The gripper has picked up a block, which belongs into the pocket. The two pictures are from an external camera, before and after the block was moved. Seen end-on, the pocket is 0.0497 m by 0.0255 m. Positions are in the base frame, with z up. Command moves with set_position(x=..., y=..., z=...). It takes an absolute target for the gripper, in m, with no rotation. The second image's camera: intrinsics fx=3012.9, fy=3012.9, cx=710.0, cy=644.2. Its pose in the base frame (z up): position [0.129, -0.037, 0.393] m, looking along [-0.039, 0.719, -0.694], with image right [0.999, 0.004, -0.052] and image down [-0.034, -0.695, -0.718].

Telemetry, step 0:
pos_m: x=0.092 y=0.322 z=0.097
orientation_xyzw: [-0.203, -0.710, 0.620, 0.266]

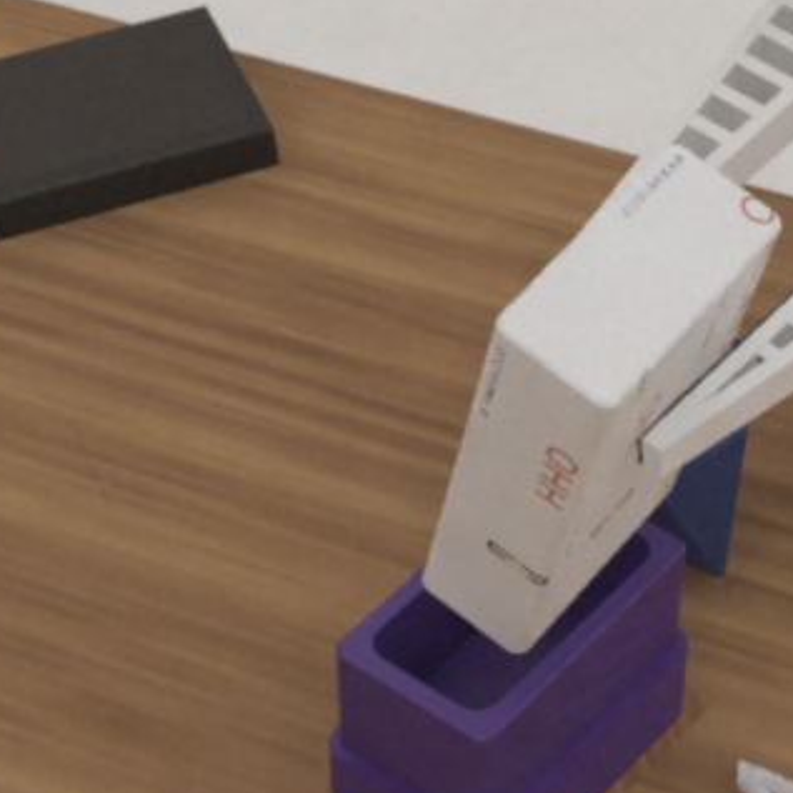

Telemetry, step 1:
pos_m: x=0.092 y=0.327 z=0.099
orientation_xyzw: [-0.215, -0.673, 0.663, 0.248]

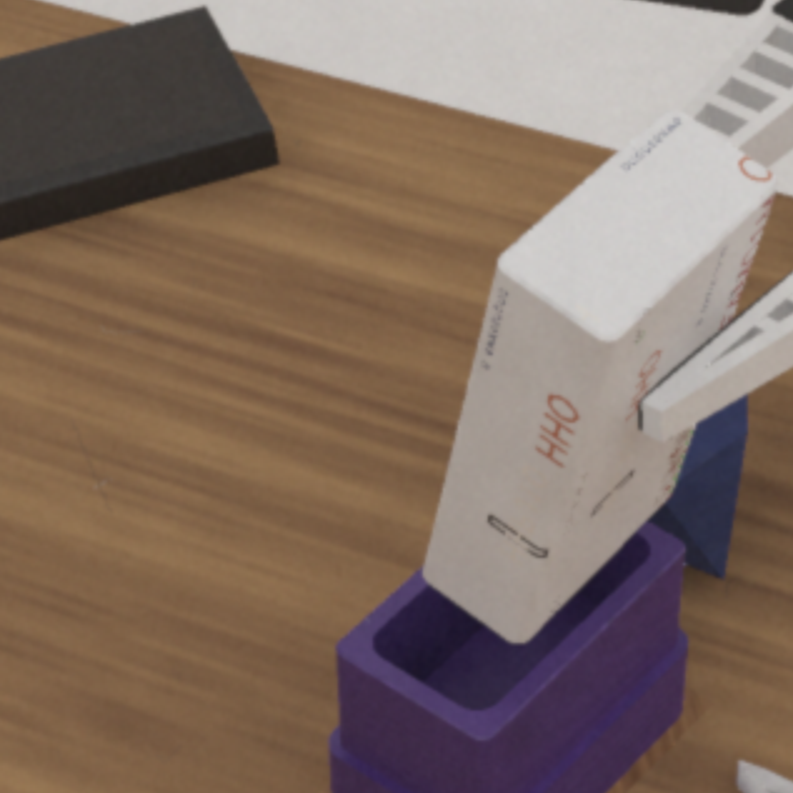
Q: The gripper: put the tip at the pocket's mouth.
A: set_position(x=0.085, y=0.324, z=0.088)

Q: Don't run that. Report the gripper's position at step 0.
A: x=0.092 y=0.322 z=0.097

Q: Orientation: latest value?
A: [-0.215, -0.673, 0.663, 0.248]

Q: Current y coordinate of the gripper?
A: 0.327

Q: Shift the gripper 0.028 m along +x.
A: set_position(x=0.120, y=0.327, z=0.099)
